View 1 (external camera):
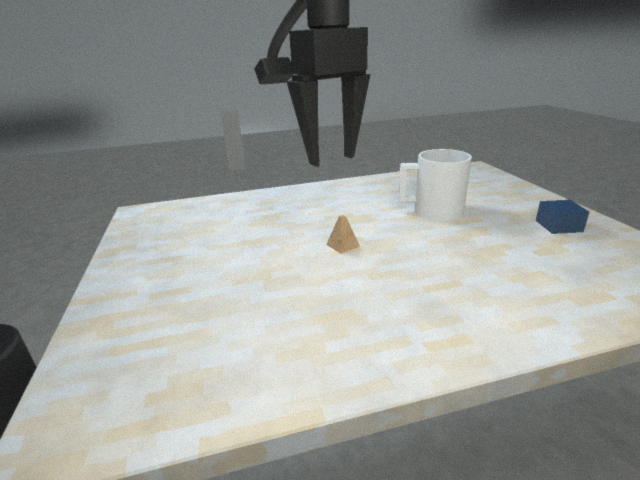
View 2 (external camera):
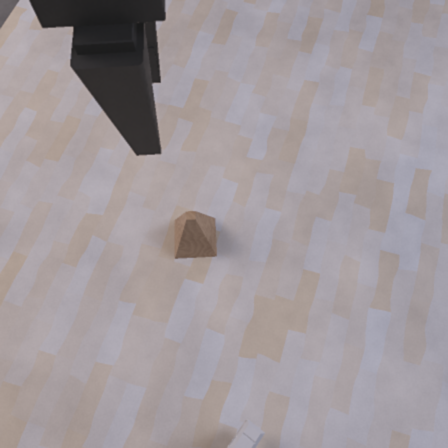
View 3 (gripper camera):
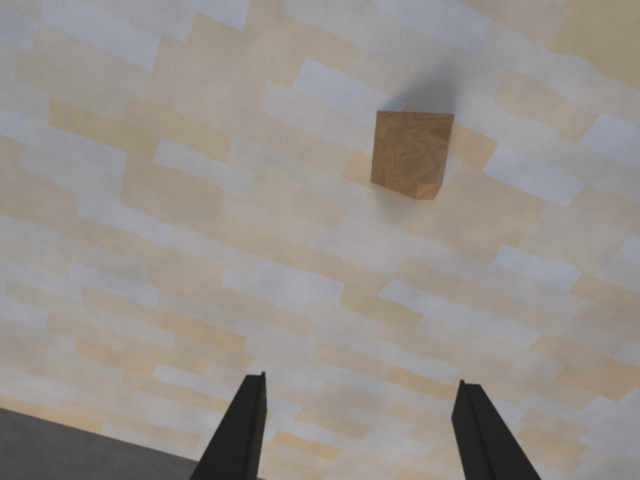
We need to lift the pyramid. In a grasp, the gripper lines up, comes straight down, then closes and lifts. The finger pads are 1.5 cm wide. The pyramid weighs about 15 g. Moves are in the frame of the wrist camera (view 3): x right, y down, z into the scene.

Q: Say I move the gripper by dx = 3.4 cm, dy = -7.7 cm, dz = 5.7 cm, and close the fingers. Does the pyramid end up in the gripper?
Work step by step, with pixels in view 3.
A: Open fingertips: [373, 138] and [504, 143]
Their height above the table: 4.5 cm
Way in: clear.
Between the pads: nothing. They close 0.9 cm to the side of it.
Answer: No.

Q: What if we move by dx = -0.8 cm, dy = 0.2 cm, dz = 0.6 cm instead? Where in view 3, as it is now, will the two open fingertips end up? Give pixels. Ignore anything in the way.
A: [238, 391] and [418, 399]

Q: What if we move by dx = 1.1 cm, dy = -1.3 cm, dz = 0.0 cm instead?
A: [307, 342] and [496, 349]

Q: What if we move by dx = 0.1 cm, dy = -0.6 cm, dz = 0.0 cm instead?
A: [269, 366] and [457, 374]

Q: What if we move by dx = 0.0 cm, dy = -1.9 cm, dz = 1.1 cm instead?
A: [270, 312] and [444, 319]

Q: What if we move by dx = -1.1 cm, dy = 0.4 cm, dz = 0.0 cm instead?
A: [224, 404] and [413, 412]

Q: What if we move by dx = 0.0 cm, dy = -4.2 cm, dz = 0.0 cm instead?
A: [266, 231] and [455, 238]

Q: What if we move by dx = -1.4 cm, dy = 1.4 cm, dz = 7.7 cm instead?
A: [254, 366] and [371, 371]
